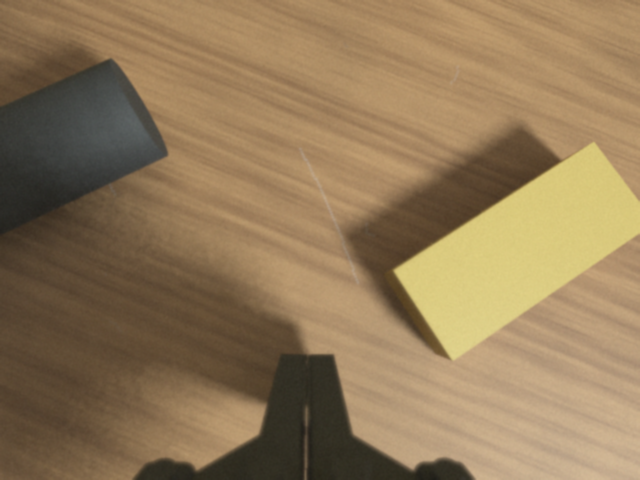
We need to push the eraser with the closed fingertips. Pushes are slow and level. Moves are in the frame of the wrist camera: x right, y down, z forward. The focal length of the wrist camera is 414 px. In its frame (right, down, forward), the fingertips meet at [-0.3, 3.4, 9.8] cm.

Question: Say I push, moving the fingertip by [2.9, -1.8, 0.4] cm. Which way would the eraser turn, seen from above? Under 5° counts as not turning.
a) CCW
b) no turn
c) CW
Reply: b

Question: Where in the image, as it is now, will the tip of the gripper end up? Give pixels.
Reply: [424, 307]

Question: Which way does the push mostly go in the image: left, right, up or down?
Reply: right

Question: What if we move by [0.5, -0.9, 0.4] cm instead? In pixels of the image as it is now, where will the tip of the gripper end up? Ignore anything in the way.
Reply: [329, 342]
